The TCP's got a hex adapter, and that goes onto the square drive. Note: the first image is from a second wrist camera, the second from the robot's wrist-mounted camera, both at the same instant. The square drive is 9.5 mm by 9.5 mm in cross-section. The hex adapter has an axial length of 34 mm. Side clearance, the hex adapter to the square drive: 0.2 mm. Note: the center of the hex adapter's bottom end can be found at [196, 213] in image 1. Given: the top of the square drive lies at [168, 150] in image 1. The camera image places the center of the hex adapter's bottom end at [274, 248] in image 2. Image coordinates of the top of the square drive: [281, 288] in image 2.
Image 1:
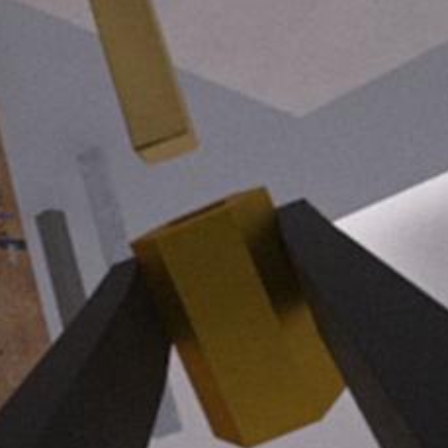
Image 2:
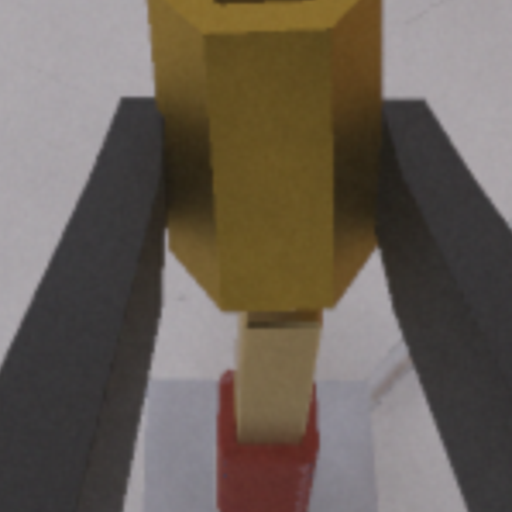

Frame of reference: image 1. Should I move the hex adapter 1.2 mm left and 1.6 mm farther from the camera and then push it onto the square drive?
Not yet. Tilt the hex adapter's tail end 6.0° left and 19.8° closer to the camera, pivoting on its leading end. Then make that move, and guide it straight on.
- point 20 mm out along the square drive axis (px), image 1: [204, 266]
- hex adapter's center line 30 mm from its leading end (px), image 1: [271, 386]
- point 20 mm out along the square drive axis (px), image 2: [290, 199]
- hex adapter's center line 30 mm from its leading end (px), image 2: [265, 13]
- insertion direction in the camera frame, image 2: [0.01, 0.63, 0.78]
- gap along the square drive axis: 12.0 mm
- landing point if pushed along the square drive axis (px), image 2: [269, 299]
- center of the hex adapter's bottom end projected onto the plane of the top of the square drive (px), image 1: [174, 145]
